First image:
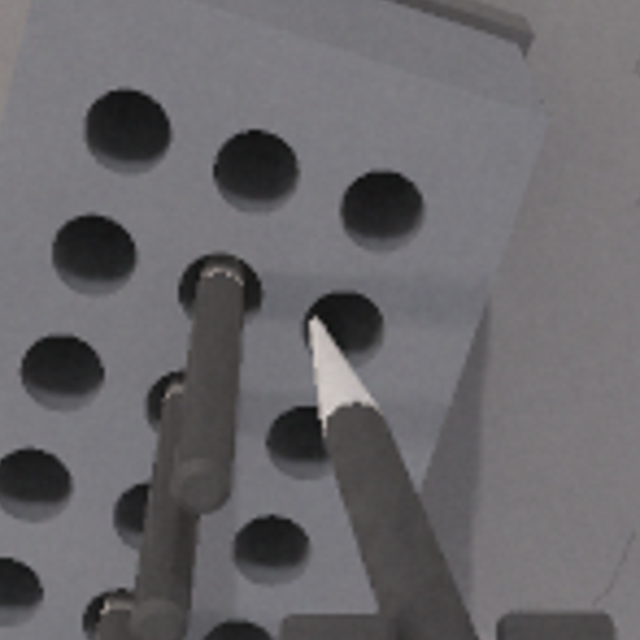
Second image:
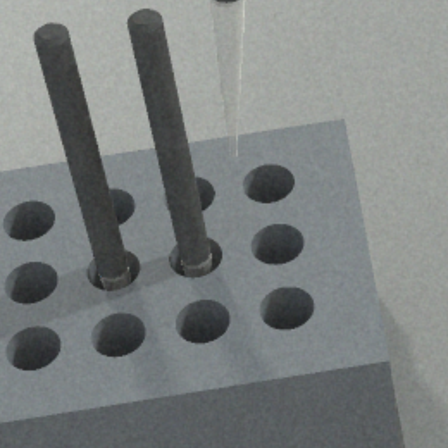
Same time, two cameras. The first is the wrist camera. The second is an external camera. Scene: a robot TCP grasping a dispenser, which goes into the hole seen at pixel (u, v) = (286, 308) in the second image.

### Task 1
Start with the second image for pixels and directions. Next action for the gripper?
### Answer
Swing the dispenser's tail end 5° left and 3° farther from the camera, pivoting on its tip. Move the dispenser 4 mm right and 7 mm closer to the camera. Then slide it straight in.
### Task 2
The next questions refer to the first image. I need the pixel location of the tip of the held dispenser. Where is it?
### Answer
[314, 323]
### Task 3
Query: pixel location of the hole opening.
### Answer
[382, 212]
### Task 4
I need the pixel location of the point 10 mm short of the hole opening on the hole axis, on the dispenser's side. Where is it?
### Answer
[385, 236]
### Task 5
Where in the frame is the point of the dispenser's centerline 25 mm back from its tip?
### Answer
[340, 392]
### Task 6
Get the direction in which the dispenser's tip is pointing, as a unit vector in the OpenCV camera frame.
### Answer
[-0.16, -0.39, 0.91]
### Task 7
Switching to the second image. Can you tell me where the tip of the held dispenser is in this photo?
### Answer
[233, 155]
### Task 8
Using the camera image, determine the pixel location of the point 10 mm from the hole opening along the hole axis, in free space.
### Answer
[280, 271]
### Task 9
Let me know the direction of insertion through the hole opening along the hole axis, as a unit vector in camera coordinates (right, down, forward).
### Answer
[0.07, 0.67, 0.74]
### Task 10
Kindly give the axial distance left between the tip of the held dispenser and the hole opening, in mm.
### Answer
33
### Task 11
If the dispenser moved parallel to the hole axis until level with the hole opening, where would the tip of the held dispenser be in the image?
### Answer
[256, 282]
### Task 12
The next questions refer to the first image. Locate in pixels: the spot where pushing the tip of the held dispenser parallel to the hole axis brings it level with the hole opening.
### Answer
[312, 232]
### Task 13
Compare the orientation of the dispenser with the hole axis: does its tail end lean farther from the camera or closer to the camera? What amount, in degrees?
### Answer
4° closer
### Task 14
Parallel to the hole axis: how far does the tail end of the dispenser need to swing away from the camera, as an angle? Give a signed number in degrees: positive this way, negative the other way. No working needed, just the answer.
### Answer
4
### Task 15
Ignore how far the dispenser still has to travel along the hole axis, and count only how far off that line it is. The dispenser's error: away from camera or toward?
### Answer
Away from the camera.
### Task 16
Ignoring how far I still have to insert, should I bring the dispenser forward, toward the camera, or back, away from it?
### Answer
I should bring it forward.
